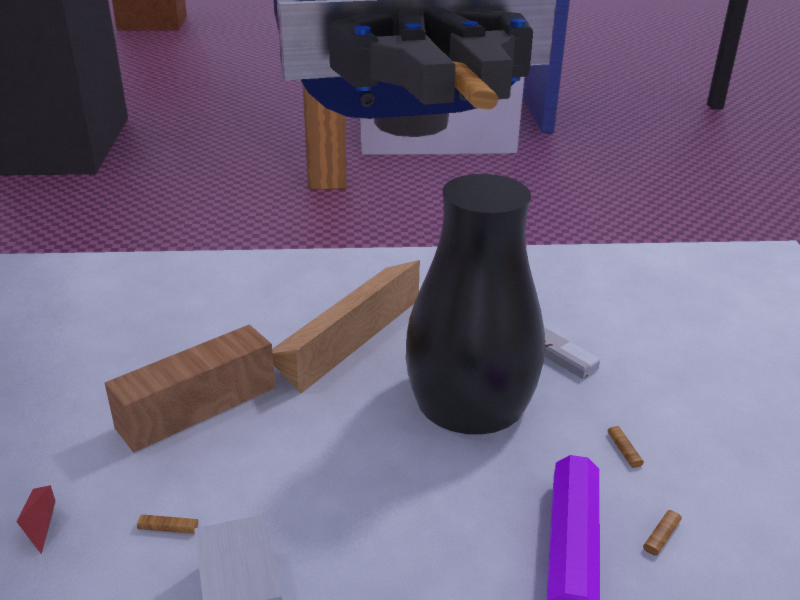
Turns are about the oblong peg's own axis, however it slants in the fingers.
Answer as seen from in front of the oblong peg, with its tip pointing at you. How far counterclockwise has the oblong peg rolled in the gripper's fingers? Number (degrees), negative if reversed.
-11

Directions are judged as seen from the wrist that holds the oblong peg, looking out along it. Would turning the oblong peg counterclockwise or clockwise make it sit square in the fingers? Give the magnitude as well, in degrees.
clockwise, 11°

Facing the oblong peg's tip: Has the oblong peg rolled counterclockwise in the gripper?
no
